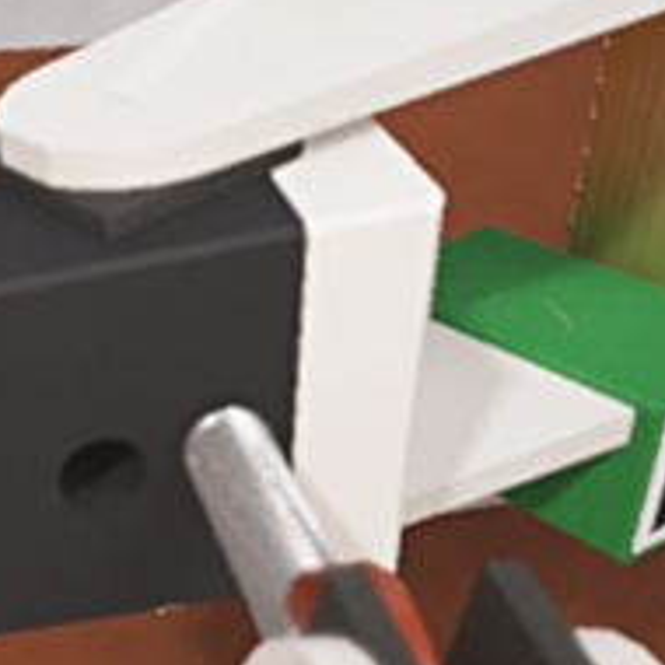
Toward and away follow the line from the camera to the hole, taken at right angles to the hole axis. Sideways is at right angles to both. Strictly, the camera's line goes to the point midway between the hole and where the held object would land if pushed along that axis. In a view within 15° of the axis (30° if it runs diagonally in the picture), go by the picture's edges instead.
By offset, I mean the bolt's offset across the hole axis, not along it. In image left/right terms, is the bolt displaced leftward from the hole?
No
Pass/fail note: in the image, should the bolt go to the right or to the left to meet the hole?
To the left
